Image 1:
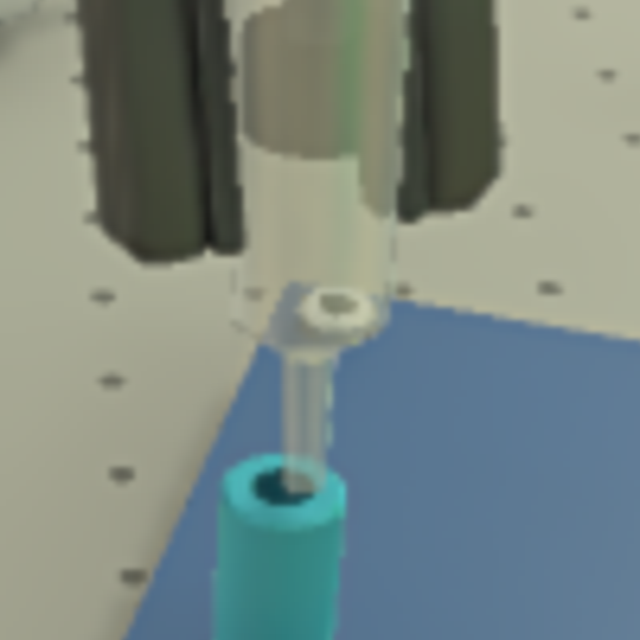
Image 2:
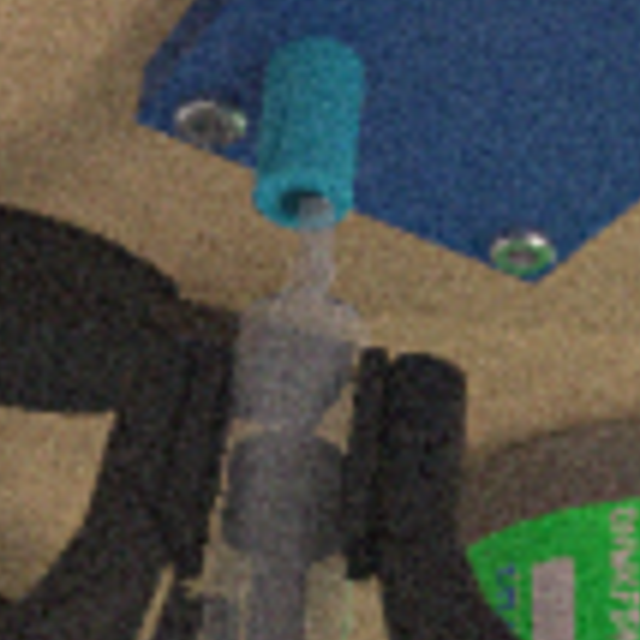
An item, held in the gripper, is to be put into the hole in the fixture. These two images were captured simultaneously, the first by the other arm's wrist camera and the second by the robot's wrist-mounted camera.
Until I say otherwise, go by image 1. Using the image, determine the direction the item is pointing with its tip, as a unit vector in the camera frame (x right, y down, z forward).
[0.00, 0.78, 0.63]
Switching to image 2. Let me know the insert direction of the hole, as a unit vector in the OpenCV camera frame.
[-0.01, -0.85, 0.53]
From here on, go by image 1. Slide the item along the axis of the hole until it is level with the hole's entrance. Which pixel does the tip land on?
[303, 485]
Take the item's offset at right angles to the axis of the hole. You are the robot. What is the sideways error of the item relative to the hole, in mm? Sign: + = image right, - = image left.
+1 mm
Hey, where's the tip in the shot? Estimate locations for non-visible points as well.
[303, 482]
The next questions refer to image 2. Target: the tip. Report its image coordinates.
[318, 207]
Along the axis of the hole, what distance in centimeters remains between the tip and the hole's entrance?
0.0 cm
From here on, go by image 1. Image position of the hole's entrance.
[283, 487]
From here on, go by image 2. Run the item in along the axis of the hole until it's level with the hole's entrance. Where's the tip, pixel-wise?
[318, 205]
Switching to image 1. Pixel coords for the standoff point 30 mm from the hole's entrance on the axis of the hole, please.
[310, 76]
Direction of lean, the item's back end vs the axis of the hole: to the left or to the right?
left
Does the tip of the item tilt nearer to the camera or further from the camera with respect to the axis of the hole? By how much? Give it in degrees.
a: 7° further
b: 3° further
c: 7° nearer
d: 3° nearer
d
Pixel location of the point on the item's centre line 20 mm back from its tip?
[313, 209]
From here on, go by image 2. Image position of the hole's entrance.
[301, 203]
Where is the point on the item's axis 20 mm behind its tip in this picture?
[296, 403]
